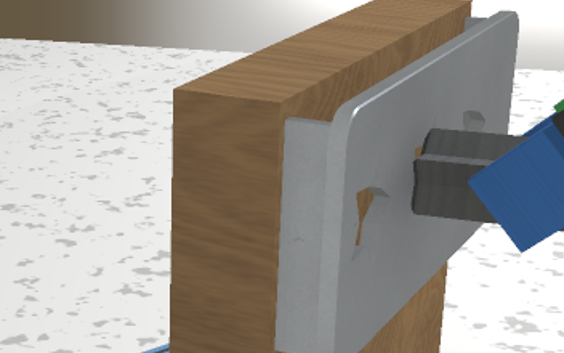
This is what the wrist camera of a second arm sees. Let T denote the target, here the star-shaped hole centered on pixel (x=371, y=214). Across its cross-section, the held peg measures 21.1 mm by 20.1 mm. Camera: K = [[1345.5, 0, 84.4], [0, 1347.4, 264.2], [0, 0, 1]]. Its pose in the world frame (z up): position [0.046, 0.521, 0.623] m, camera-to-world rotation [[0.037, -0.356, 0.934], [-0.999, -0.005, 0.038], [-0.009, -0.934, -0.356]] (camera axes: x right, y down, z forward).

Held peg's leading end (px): (420, 175)
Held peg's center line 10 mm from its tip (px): (463, 179)
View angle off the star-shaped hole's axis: 72 degrees
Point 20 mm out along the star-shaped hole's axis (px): (462, 229)
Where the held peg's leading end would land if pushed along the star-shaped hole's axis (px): (410, 174)

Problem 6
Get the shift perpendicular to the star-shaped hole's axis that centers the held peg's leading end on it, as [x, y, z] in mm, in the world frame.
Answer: [-23.0, 12.7, -2.1]

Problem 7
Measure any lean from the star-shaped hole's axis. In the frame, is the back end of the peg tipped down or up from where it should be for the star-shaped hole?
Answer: up

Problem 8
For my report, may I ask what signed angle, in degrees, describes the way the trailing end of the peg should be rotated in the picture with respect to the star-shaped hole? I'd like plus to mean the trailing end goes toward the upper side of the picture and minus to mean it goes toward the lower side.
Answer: -2°

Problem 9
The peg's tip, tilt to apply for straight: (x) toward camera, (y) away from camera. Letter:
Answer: y

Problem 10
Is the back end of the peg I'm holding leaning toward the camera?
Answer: No.

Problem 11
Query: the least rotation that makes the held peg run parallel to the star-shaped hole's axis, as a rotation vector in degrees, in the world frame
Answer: [2, -1, -3]

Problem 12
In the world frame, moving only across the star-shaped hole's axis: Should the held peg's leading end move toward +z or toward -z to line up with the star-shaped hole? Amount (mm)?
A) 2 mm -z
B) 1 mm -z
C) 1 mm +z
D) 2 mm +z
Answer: A

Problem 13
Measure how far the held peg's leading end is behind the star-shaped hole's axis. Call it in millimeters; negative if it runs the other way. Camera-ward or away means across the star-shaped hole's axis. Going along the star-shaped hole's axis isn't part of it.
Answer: +24

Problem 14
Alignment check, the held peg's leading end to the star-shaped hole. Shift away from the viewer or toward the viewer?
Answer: Toward
